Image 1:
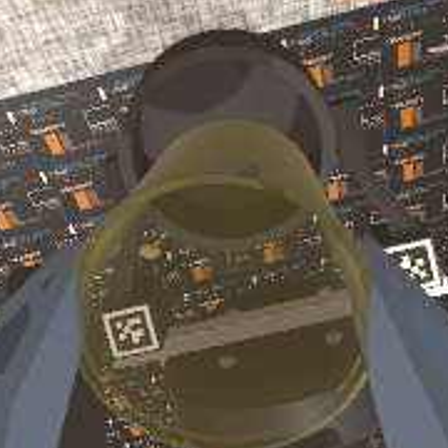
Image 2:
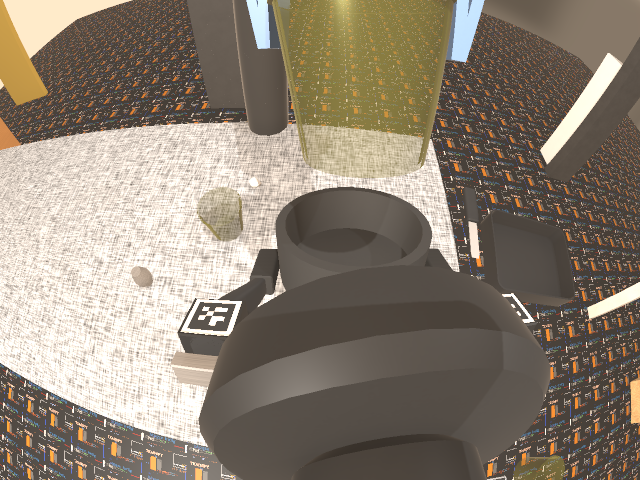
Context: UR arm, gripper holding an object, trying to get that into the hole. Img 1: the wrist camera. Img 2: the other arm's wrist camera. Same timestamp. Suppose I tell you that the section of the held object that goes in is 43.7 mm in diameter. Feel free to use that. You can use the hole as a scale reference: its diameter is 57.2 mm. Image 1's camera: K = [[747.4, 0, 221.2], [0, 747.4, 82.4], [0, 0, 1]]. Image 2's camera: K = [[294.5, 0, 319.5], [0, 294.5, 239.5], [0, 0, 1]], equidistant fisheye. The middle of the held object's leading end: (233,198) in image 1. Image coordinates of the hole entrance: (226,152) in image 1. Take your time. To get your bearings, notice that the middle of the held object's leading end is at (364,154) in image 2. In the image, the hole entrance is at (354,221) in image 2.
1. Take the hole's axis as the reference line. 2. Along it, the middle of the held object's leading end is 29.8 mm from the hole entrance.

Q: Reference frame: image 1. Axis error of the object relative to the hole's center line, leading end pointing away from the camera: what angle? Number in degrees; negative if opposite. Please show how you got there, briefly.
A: Leading end at (233,198)
50 mm back along its center line: (222,304)
If it were straight, that would be at (233,304)
The difference has a component of 0.8 px farther from the camera
At about 4.53 px/mm, that's 0.8 / 4.53 = 0.2 mm
Its tail end leans asin(0.2 / 50) = 0° that way
Final answer: 0
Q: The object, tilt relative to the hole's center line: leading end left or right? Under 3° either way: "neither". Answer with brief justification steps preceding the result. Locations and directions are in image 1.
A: Leading end at (233,198)
50 mm back along its center line: (222,304)
If it were straight, that would be at (233,304)
The difference has a component of 10.8 px left
At about 5.11 px/mm, that's 10.8 / 5.11 = 2.1 mm
Its tail end leans asin(2.1 / 50) = 2° that way, so its leading end points right
Final answer: neither
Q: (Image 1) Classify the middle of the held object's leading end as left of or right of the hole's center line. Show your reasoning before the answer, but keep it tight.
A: Leading end at (233,198), hole at (226,152)
Gap along the axis ≈ 29.8 mm
Pushed straight in, it lands at (233,157)
Its miss has a component of 6.8 px right
Scale that way ≈ 3.35 px/mm
Offset = 6.8 / 3.35 = 2.0 mm
Final answer: right
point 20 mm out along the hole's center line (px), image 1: (226,178)
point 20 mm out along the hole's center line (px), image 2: (357,176)
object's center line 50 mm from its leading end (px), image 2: (363,13)
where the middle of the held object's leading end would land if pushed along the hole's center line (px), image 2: (358,223)
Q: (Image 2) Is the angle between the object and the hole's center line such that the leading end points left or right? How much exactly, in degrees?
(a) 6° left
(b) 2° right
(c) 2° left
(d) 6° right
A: b
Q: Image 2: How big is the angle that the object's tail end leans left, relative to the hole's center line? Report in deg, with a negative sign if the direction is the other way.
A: 2
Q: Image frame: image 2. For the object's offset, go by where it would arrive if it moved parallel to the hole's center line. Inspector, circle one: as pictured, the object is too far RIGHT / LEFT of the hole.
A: Right
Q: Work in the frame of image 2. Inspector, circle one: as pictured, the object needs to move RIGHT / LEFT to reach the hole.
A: Left
